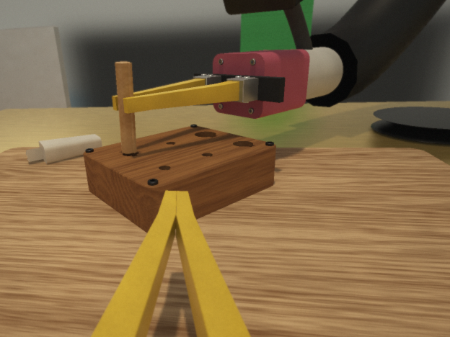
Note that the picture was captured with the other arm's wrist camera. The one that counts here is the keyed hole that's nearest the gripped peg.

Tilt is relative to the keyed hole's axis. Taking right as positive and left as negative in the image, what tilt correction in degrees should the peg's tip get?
2°

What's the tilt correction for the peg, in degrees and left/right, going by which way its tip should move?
2° right

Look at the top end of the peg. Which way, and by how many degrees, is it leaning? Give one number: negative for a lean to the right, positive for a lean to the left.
-2°

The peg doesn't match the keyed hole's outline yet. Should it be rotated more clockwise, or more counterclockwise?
It should be rotated more clockwise.

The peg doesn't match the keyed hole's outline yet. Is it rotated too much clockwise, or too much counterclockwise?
It's rotated too much counterclockwise.

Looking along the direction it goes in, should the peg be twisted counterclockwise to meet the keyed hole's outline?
No.

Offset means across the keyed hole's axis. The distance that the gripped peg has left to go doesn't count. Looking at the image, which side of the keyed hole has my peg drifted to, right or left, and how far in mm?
Left, 1.5 mm

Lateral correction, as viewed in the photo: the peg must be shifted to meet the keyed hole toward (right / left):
Right

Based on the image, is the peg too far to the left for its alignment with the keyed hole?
Yes
